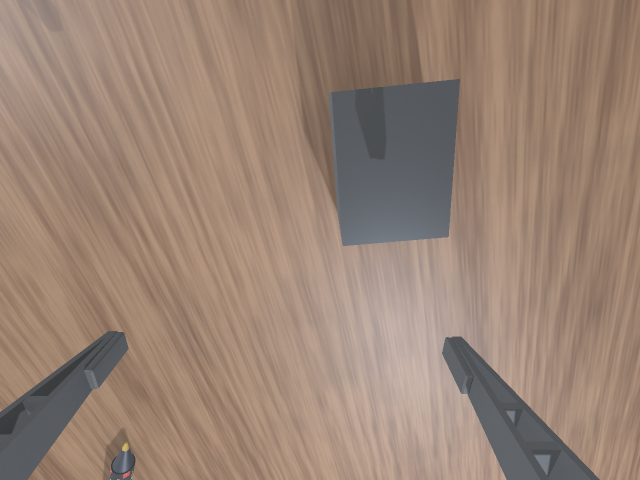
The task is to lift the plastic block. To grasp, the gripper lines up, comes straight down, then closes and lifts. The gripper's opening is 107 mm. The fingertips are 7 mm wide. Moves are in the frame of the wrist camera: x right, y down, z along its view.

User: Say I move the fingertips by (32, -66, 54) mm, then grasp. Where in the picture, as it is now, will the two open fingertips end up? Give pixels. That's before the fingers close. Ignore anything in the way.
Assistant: (253, 175) and (464, 179)

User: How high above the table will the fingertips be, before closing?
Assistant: 26 mm

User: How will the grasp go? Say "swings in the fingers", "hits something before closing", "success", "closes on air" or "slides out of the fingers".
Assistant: success

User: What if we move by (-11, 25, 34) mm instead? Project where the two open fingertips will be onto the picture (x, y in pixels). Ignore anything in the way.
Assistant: (149, 373) and (389, 376)
